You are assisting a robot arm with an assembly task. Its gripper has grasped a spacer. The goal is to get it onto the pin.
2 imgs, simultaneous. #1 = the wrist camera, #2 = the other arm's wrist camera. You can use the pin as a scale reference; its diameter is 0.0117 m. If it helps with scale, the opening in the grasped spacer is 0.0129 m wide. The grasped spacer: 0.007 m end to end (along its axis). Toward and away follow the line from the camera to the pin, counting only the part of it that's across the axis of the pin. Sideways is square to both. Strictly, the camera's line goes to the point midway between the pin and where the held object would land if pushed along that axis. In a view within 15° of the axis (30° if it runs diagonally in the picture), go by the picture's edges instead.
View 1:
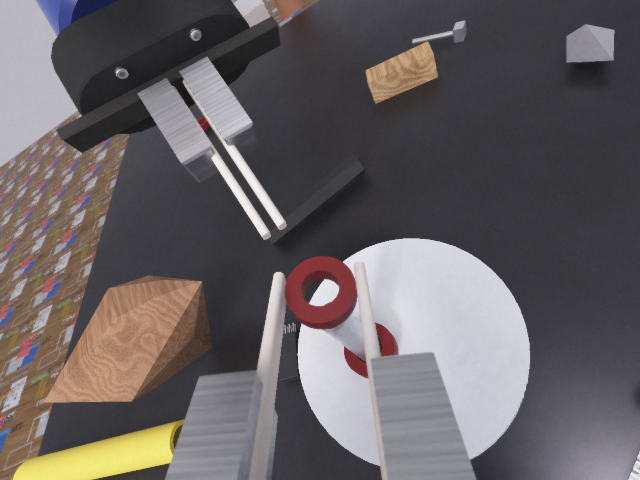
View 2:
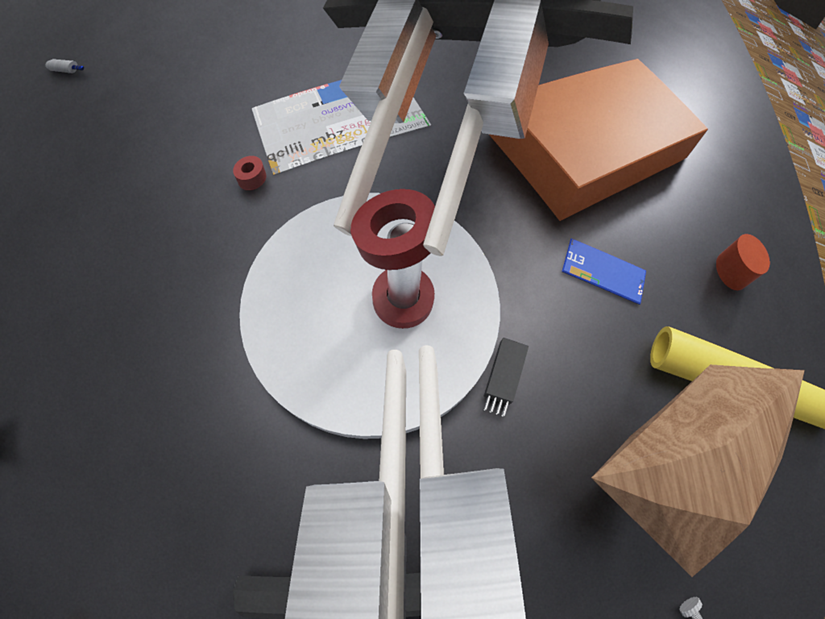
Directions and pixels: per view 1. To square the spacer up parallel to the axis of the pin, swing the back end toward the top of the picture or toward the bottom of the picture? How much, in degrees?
10° down
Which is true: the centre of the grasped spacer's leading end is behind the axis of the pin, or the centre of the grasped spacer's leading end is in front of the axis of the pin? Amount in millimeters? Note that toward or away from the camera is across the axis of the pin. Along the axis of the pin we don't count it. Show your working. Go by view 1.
View 1: leading end at [322, 295], pin at [330, 315]
View 2: leading end at [398, 236], pin at [406, 237]
Let g be the gap along the axis, d the offset away from view 1's camera, and s the offset downward in view 1
s ≈ -3.3 mm
In view 1 it looks 6.5 mm out along the axis: 0.53 g + 0.85 d + 0.02 s = 6.5
In view 2 it looks 0.2 mm out along the axis: 0.51 g - 0.82 d + 0.27 s = 0.2
Solving: g = 7.3 mm, d = 3.2 mm
Final answer: 3.2 mm behind
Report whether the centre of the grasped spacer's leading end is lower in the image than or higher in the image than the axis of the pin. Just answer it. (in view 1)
Higher
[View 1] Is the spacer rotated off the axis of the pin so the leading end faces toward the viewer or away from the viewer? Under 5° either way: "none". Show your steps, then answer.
Leading end at [322, 295]
10 mm back along its center line: [318, 283]
If it were straight, that would be at [310, 283]
The difference has a component of 5.5 px toward the viewer
At about 2.42 px/mm, that's 5.5 / 2.42 = 2.3 mm
Its back end leans asin(2.3 / 10) = 13° that way, so its leading end points away from the viewer
Final answer: Away
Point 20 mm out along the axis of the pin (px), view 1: [305, 293]
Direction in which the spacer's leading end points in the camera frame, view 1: [0.16, 0.54, 0.83]
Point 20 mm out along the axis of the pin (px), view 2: [407, 199]
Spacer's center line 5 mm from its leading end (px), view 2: [394, 224]
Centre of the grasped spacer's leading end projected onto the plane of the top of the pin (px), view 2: [398, 248]
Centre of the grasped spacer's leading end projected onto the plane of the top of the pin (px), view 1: [331, 303]
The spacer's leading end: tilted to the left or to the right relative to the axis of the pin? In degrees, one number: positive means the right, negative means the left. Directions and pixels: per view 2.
14
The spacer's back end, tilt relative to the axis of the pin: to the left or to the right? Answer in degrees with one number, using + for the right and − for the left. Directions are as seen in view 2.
-14
